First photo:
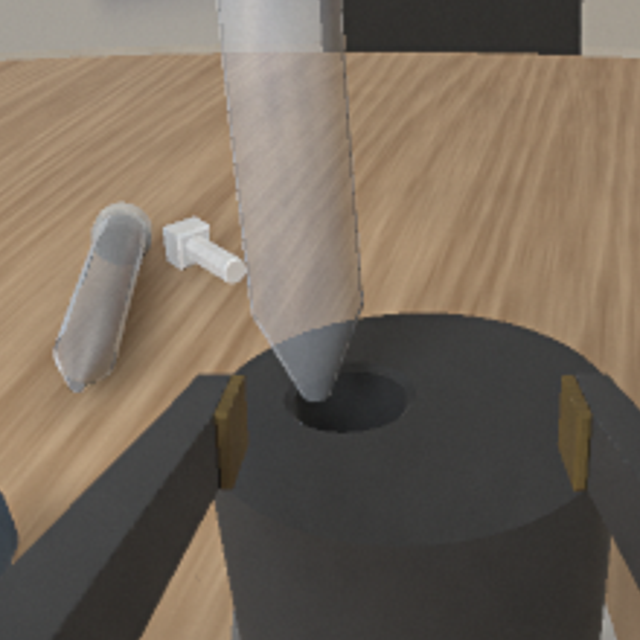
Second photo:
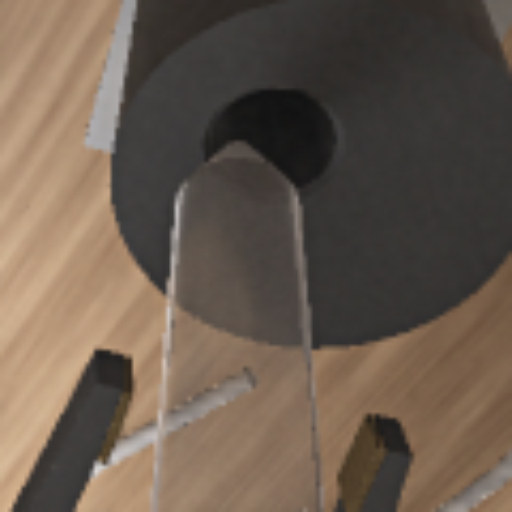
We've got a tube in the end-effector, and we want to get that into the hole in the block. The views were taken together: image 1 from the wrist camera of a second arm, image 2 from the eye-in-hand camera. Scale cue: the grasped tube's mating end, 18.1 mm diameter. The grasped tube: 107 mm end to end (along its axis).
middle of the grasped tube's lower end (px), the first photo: (316, 394)
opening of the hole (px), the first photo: (349, 395)
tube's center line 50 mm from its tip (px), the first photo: (287, 100)
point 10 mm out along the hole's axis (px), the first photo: (345, 344)
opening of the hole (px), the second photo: (274, 146)
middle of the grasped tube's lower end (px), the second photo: (237, 153)
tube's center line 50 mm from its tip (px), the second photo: (237, 365)
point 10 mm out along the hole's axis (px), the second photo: (275, 182)
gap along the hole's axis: 2 mm
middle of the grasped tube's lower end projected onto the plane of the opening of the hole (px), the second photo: (237, 147)
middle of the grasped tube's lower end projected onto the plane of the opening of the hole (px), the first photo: (317, 403)
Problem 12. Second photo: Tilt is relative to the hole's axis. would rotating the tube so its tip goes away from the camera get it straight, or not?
no
